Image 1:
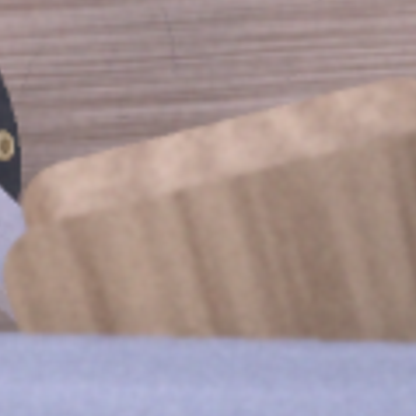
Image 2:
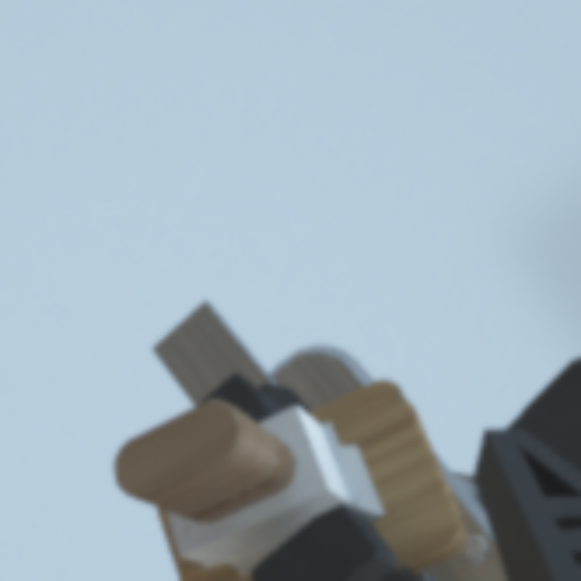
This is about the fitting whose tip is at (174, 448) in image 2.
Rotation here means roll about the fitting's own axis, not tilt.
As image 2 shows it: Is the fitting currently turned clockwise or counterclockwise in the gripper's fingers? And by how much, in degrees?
Clockwise, 16°
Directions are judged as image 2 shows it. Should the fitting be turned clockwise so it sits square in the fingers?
No
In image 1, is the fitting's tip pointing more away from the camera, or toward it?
Away
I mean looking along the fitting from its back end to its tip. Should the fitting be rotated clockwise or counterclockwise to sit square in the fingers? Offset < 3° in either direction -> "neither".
Clockwise
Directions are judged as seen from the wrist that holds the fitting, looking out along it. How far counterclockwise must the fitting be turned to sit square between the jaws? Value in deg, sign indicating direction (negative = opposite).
-16
